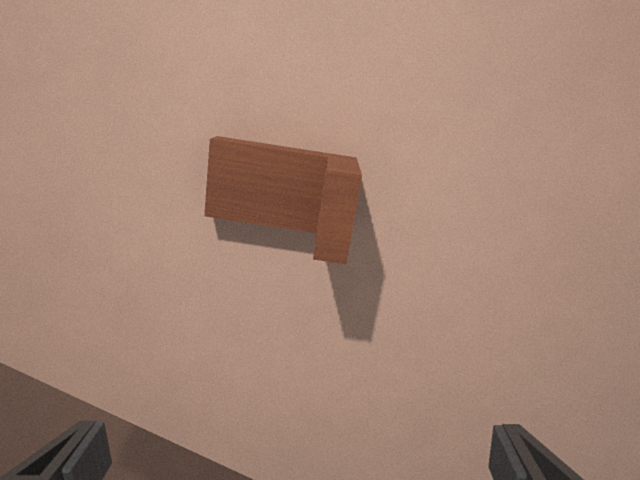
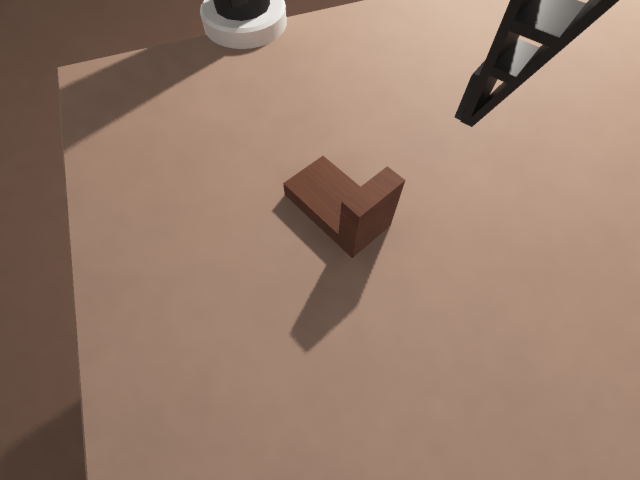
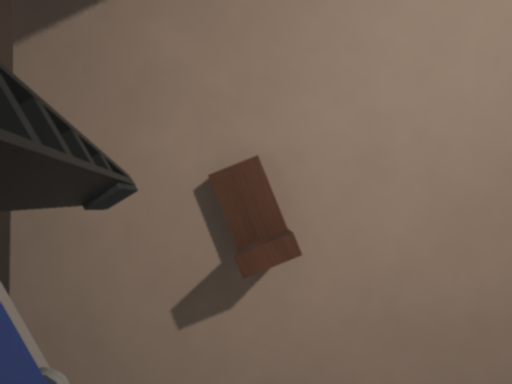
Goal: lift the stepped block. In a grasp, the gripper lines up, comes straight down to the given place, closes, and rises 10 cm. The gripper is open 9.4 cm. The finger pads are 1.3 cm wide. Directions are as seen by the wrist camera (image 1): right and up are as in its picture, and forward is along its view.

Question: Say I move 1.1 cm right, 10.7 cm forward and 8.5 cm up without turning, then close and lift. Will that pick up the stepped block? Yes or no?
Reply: Yes
